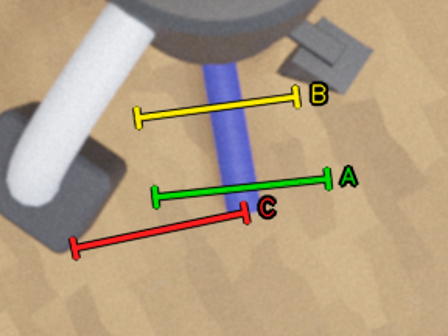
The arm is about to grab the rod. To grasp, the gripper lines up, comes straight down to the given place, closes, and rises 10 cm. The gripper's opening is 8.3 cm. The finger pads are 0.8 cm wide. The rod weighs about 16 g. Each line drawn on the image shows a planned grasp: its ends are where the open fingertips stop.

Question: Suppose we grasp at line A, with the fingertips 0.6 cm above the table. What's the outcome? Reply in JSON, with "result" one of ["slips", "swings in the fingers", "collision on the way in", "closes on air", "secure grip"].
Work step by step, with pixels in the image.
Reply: Open fingertips: [155, 197] and [327, 178]
Way in: clear.
The fingers overlap it by 1.1 cm from their tips.
Width at the pads: 1.7 cm
Once gripped, the pads press on it head-on.
Weight: about 16 g
Center of mass: [229, 127], 2.9 cm horizontally from the middle of where it's gripped
The pads can hold that.
Answer: {"result": "secure grip"}
